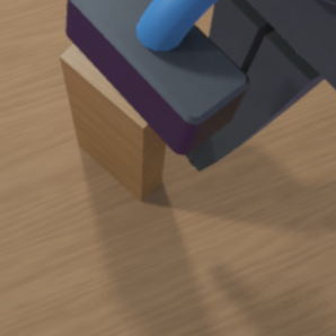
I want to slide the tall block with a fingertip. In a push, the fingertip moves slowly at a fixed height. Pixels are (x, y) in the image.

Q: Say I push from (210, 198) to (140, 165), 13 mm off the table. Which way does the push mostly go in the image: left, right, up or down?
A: left

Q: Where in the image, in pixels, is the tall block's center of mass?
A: (117, 126)

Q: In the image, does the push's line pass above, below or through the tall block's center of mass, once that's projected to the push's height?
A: Through it

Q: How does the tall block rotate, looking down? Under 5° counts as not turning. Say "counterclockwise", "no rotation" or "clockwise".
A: no rotation
